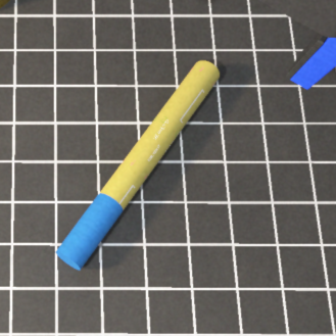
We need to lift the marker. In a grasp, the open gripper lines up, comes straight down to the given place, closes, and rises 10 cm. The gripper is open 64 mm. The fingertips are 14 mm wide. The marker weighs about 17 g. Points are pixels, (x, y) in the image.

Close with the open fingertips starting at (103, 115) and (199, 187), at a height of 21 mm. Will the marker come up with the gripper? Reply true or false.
false
